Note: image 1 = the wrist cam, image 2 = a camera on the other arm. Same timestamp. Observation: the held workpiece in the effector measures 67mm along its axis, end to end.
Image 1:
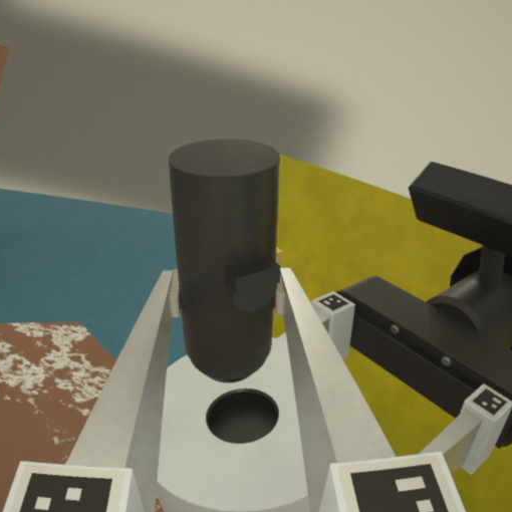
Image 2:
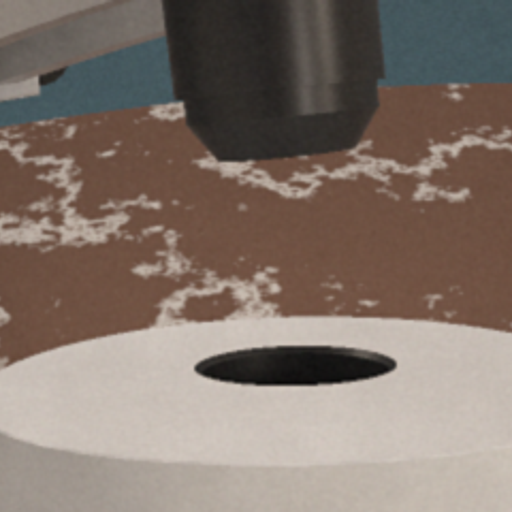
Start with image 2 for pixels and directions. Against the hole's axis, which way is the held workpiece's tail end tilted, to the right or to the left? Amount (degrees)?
Left, 5°

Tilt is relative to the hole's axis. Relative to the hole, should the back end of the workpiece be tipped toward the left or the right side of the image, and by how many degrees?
Toward the right side, 5 degrees

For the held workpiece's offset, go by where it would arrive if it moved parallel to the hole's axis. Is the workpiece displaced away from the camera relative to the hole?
Yes

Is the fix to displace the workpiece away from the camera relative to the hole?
No

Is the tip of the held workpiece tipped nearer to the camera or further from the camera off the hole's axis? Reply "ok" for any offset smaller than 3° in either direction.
Further

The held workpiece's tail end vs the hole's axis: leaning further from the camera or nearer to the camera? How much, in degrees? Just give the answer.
Nearer, 4°
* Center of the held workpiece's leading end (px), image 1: (228, 362)
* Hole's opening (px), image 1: (242, 414)
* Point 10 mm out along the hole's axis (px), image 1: (239, 395)
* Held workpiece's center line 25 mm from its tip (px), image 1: (227, 299)
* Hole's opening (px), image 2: (295, 363)
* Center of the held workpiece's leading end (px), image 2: (287, 153)
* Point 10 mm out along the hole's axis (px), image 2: (294, 287)
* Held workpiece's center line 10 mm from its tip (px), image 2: (278, 76)
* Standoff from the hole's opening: 27.2 mm
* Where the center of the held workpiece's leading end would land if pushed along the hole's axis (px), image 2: (291, 360)
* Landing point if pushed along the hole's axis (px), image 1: (238, 418)
